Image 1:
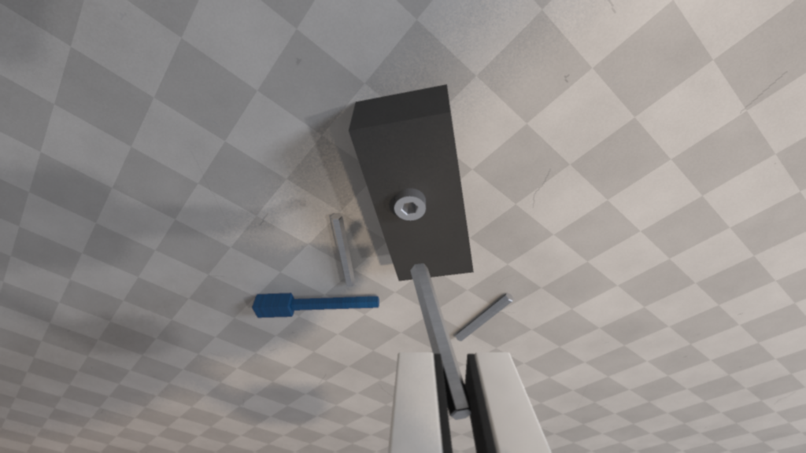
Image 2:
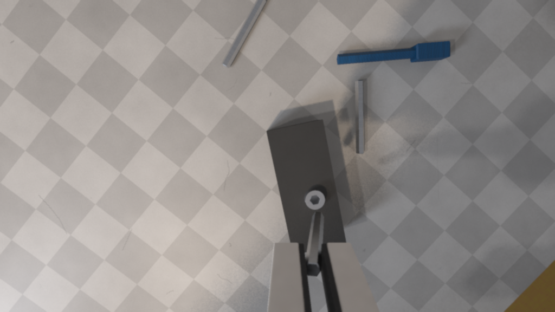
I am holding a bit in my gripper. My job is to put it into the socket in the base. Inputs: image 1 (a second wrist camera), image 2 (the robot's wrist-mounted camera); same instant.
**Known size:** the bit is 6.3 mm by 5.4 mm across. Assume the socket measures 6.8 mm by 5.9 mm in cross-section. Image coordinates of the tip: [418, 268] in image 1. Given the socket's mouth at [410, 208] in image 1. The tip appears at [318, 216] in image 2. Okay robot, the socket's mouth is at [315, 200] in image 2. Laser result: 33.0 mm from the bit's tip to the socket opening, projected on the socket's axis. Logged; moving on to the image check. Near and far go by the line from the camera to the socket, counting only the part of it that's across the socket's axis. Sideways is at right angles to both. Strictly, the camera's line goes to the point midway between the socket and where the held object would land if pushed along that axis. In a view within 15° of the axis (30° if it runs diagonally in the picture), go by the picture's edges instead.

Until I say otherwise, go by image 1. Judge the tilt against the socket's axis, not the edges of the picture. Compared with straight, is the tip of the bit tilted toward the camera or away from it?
The tip is tilted 2° away from the camera.
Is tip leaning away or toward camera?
away
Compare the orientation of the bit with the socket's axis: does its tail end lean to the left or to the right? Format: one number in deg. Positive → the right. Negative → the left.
12
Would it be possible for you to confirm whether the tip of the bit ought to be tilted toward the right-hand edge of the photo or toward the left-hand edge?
It ought to be tilted toward the right-hand edge.
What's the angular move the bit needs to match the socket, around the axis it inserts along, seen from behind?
12 degrees counterclockwise
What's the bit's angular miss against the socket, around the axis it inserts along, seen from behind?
12 degrees clockwise
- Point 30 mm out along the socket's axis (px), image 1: [409, 262]
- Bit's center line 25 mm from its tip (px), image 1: [435, 325]
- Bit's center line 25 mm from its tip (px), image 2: [316, 236]
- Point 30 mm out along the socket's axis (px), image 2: [323, 214]
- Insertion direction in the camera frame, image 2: [-0.02, -0.12, 0.99]
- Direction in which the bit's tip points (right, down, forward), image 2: [0.18, -0.16, 0.97]
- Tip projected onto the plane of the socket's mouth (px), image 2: [309, 200]
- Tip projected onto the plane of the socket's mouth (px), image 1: [418, 208]
